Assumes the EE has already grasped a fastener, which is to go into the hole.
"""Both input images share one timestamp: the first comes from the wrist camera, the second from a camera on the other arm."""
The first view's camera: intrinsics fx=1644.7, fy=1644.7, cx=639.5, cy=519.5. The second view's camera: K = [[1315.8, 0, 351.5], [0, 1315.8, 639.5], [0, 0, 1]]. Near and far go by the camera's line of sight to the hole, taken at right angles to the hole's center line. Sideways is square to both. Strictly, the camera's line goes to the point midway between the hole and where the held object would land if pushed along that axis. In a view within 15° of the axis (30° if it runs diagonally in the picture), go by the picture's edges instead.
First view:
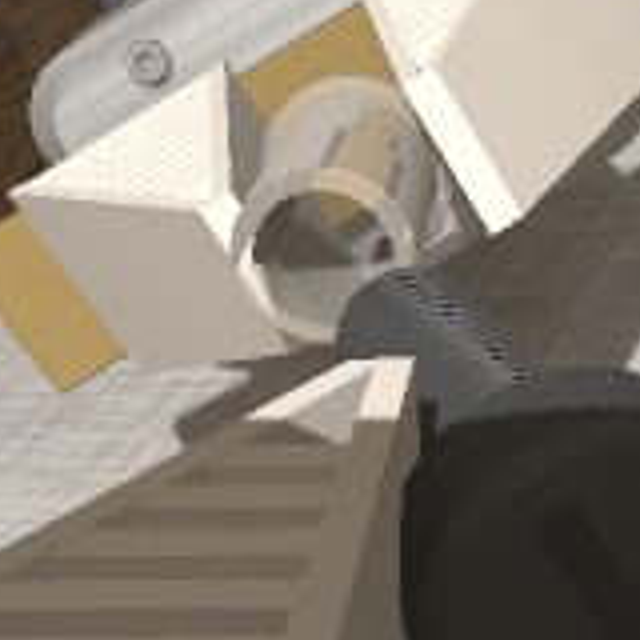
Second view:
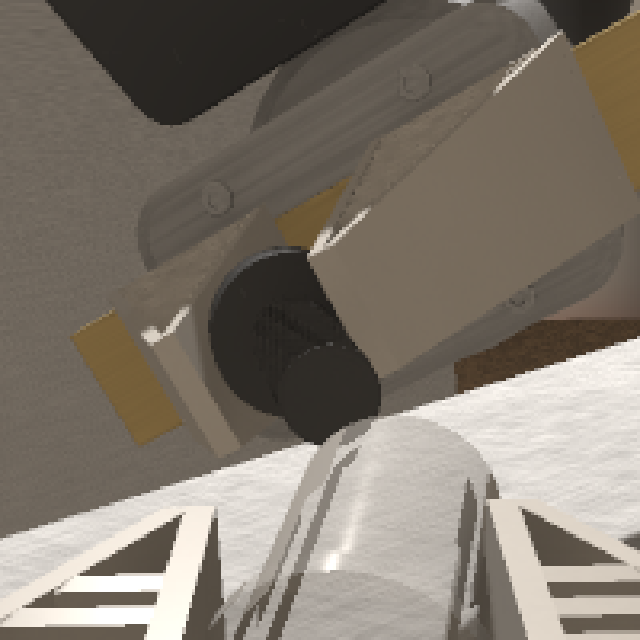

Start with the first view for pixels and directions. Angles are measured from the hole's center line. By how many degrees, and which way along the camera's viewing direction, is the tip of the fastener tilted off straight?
8° away from the camera
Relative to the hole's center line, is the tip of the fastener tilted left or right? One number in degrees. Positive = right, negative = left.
-18
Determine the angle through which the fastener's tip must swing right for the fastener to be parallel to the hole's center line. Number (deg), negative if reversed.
18
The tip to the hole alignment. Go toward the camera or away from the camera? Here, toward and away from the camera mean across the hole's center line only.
away
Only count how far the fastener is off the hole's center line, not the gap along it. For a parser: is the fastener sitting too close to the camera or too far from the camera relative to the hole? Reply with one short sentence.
It is too close to the camera.
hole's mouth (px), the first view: [323, 259]
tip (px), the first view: [406, 335]
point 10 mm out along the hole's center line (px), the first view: [306, 300]
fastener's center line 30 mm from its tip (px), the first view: [551, 522]
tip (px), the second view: [331, 397]
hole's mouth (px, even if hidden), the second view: [399, 508]
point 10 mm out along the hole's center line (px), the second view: [414, 454]
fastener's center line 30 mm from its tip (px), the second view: [295, 340]
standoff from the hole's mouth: 25.9 mm
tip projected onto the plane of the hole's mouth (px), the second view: [276, 521]
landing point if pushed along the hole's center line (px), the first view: [433, 220]
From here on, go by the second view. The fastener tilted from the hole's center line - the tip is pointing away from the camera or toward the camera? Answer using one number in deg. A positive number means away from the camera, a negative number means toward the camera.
-14
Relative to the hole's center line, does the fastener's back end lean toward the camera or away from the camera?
away
